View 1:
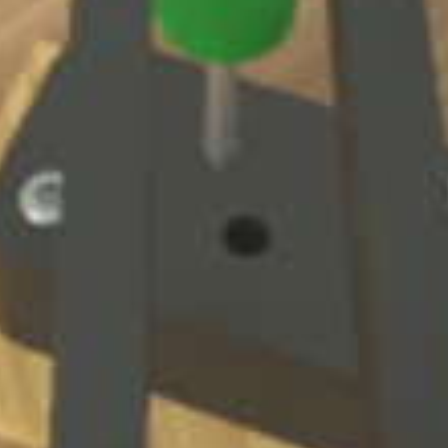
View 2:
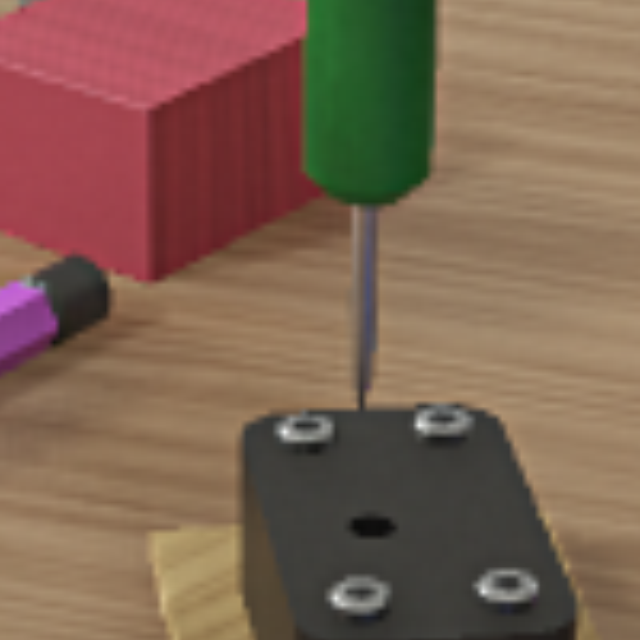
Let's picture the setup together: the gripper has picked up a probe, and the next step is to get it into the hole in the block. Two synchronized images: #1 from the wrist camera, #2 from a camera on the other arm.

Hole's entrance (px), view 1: (247, 235)
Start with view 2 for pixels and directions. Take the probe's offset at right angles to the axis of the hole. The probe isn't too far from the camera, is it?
Yes, it is.
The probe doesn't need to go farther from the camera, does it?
No, it doesn't.
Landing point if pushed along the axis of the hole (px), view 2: (357, 514)
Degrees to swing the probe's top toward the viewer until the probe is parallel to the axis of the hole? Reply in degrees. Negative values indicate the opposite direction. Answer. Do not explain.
0
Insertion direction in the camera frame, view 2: [-0.02, 0.87, 0.50]
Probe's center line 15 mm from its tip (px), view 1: (222, 55)
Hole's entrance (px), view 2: (372, 527)
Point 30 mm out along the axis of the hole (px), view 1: (258, 12)
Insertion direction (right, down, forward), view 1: [0.00, 0.65, 0.76]
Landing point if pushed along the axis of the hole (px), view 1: (216, 235)
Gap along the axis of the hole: 9.7 mm
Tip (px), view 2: (360, 408)
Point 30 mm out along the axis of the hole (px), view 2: (382, 187)
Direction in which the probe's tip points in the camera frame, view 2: [-0.02, 0.87, 0.50]
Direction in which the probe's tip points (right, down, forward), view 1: [0.00, 0.66, 0.75]
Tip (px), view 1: (218, 168)
